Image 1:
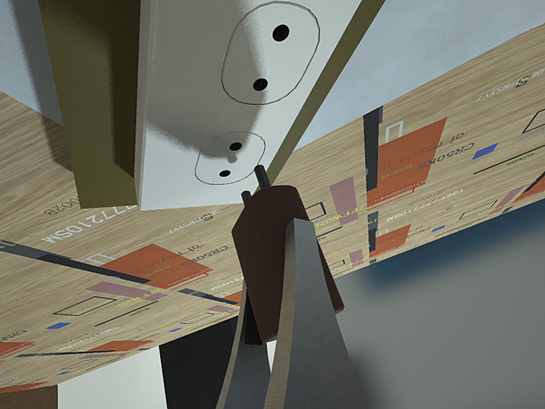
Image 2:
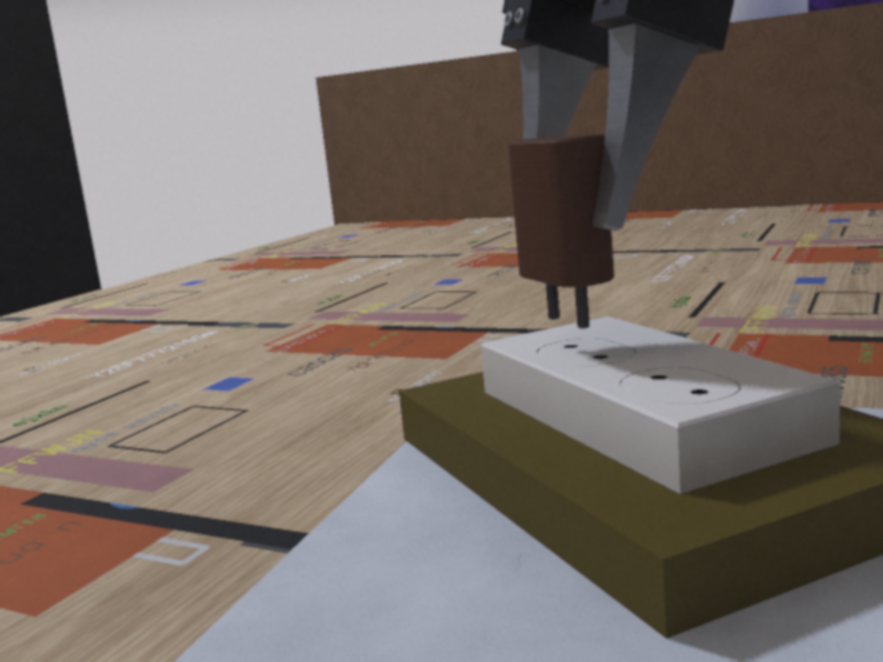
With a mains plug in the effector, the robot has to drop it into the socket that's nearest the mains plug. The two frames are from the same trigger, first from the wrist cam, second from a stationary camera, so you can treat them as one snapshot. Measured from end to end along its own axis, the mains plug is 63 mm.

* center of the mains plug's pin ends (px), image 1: [251, 180]
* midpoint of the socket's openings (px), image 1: [230, 160]
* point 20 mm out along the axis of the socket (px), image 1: [241, 198]
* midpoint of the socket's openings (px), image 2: [585, 351]
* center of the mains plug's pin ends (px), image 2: [568, 323]
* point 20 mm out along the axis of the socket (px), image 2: [581, 296]
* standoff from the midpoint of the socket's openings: 12 mm
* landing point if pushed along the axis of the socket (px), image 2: [570, 355]
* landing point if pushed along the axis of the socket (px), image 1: [244, 159]

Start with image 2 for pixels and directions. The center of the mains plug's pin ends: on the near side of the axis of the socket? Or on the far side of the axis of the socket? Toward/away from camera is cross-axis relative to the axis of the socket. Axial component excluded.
near side

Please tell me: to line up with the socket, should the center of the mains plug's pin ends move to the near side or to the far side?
far side

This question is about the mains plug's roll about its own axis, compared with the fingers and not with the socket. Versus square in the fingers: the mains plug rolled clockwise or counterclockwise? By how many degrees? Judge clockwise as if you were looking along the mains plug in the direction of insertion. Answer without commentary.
0°

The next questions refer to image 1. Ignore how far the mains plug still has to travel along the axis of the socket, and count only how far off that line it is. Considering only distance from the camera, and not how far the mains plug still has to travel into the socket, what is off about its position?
It is too far from the camera

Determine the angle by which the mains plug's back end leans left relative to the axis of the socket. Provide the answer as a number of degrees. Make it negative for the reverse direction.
0
